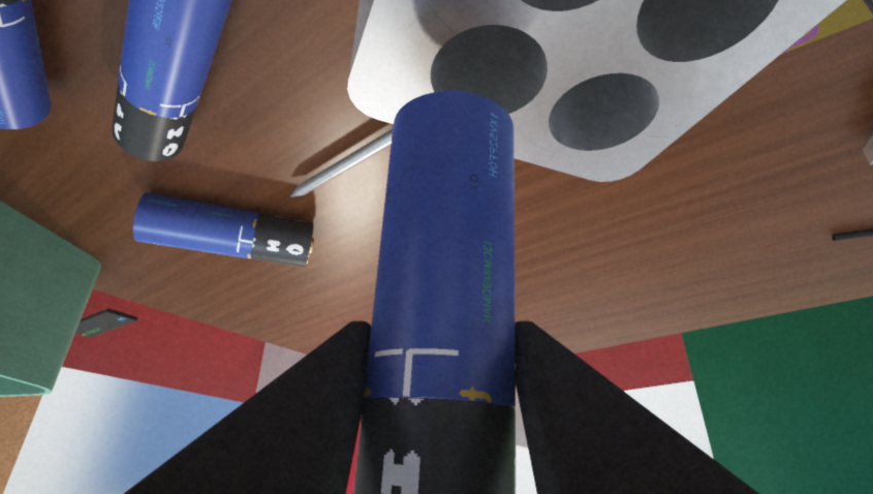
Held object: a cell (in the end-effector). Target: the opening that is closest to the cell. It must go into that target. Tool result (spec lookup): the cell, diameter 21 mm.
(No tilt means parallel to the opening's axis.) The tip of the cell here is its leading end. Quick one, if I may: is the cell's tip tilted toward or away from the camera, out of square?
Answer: Toward
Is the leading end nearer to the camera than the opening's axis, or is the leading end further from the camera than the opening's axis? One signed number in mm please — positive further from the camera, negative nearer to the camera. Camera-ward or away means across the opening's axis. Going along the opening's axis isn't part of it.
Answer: +0.5
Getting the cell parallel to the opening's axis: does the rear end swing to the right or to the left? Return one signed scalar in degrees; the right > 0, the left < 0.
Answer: +3.6
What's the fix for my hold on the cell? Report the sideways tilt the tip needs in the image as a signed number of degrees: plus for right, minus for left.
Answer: -3.6°
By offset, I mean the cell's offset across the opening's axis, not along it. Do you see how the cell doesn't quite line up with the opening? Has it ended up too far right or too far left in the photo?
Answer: It's ended up too far left.
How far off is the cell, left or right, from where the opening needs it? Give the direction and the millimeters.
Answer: 6.7 mm left
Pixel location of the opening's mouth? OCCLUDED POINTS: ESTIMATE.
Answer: (488, 76)
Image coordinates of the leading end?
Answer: (453, 129)
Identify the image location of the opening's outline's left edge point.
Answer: (430, 80)
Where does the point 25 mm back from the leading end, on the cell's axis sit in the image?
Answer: (446, 263)
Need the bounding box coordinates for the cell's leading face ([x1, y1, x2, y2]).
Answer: [393, 88, 513, 161]
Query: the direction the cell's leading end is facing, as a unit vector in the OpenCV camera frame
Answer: [0.05, -0.92, 0.38]
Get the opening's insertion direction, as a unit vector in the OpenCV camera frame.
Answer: [0.00, -0.86, 0.50]
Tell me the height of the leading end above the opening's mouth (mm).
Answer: 12.0
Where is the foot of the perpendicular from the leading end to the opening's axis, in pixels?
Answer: (491, 124)
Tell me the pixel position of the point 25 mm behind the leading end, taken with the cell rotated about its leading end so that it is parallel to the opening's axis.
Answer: (455, 254)
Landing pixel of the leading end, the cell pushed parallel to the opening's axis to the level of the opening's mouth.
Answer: (452, 81)
